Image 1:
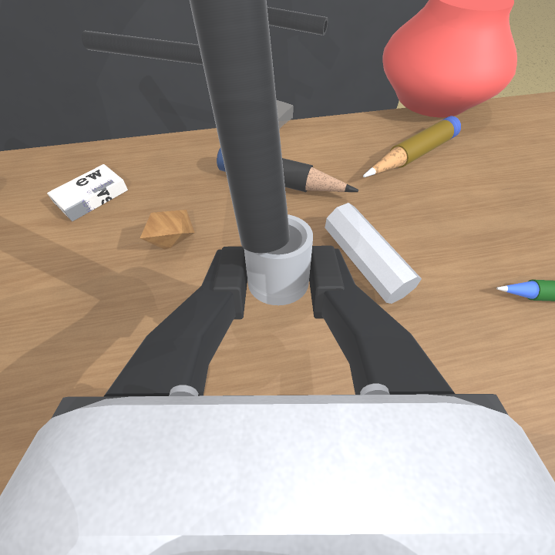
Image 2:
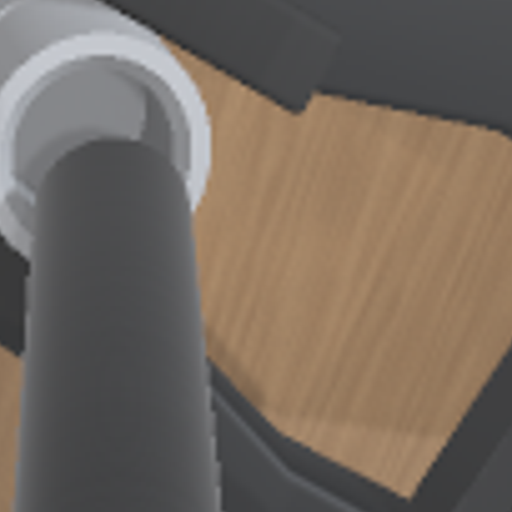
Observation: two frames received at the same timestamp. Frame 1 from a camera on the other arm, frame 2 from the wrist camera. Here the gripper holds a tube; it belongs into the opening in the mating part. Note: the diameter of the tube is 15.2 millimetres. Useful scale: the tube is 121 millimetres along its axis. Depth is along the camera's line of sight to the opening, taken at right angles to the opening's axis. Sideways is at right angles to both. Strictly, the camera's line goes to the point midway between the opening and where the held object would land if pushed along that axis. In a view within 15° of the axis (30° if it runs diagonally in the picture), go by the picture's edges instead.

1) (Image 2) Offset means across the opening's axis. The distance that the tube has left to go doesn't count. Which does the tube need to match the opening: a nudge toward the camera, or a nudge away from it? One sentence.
It needs a nudge toward the camera.

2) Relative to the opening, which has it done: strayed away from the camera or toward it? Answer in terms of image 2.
away

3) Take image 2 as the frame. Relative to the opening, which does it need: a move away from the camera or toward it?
toward

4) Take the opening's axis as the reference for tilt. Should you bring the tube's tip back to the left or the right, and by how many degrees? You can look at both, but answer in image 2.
The left, 9°

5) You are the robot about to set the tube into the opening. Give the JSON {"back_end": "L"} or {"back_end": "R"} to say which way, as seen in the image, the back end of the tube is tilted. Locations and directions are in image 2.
{"back_end": "L"}

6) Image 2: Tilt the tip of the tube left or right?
Left
